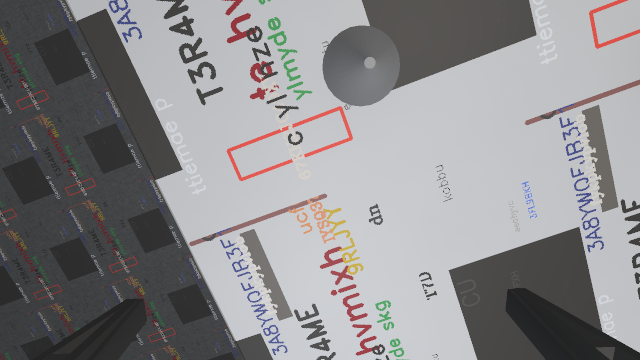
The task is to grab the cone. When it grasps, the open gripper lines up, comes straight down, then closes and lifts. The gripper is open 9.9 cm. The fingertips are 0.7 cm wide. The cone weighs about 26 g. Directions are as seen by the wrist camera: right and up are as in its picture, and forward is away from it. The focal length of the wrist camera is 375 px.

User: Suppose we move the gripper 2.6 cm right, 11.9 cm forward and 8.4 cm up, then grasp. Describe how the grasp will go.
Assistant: It slips out as the fingers close.

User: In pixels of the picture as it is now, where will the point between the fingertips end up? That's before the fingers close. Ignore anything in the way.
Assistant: (367, 95)

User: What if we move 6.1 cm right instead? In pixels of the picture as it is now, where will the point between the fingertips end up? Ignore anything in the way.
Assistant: (547, 304)

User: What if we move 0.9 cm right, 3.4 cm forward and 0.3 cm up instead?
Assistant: (349, 264)
